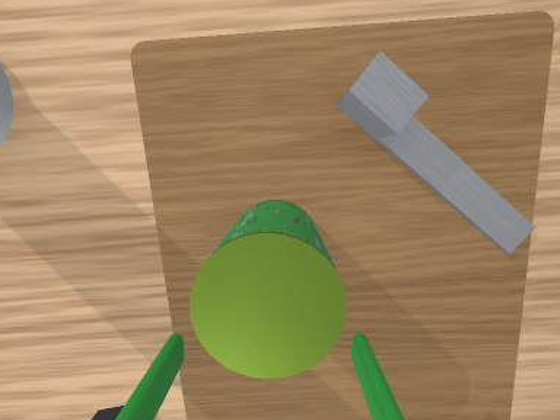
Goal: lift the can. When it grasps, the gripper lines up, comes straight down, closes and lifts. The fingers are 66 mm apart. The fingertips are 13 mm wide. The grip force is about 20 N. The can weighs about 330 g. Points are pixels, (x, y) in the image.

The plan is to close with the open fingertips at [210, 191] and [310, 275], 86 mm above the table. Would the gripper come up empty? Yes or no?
Yes
